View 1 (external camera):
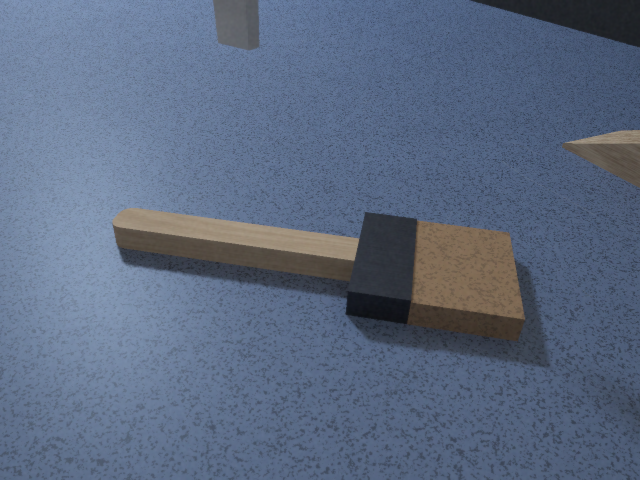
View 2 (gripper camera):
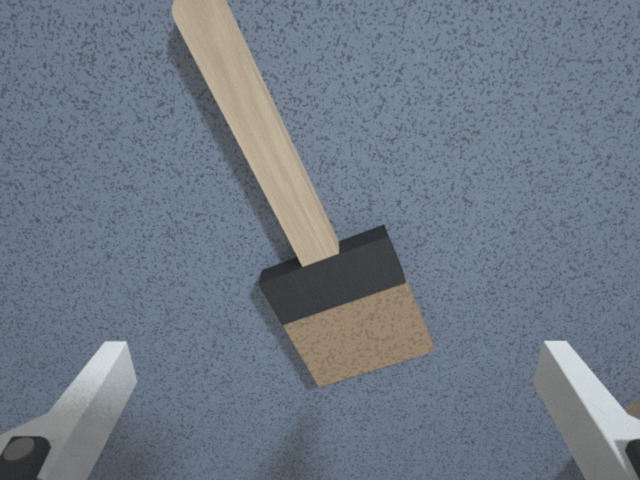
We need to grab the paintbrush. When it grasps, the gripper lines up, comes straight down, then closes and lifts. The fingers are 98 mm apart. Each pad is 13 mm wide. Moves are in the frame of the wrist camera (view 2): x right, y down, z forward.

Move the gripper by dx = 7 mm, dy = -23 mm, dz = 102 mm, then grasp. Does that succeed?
Yes

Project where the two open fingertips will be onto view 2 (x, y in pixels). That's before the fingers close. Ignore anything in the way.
(236, 254) and (447, 253)

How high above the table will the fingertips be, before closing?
7 mm

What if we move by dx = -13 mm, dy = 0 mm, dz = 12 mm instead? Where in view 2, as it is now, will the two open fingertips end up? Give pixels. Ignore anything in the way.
(100, 351) and (466, 350)

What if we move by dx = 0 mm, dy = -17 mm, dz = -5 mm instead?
(122, 293) and (548, 292)

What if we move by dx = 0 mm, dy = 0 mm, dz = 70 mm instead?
(204, 315) and (452, 314)

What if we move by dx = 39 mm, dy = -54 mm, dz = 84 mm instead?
(302, 183) and (534, 180)

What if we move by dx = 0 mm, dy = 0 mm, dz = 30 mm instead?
(172, 336) and (490, 336)

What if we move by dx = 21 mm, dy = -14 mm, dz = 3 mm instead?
(220, 304) and (617, 303)
